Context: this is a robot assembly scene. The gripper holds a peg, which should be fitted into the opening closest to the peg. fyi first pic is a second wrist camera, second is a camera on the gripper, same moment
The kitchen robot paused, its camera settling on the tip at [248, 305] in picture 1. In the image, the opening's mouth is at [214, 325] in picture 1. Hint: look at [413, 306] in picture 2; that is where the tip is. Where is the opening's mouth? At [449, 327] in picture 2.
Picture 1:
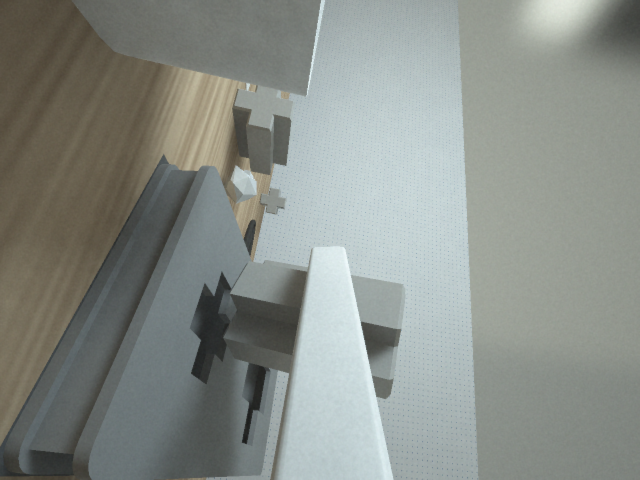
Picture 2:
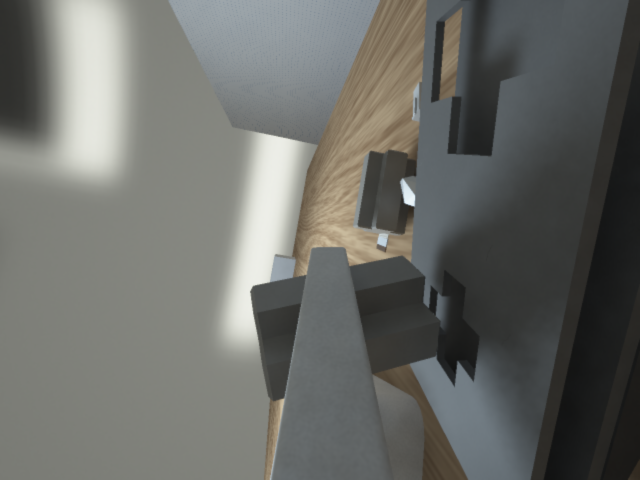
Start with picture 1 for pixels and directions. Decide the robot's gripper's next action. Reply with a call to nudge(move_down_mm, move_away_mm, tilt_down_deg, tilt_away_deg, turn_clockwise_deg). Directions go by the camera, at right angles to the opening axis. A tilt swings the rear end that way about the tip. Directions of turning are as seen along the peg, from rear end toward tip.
nudge(7.1, -6.0, -8, 9, -10)
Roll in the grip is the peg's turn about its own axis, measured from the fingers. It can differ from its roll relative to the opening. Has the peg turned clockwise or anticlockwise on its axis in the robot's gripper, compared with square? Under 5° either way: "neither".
Anticlockwise
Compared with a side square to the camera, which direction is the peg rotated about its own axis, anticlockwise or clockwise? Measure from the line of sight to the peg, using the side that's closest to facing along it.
Clockwise
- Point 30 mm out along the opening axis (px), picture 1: [307, 332]
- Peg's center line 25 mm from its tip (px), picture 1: [318, 321]
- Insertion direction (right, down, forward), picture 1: [-1.00, -0.05, 0.07]
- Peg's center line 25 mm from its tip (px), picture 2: [340, 323]
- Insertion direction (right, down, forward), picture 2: [1.00, -0.04, 0.06]
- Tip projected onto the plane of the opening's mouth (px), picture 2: [438, 304]
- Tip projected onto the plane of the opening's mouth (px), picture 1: [224, 304]
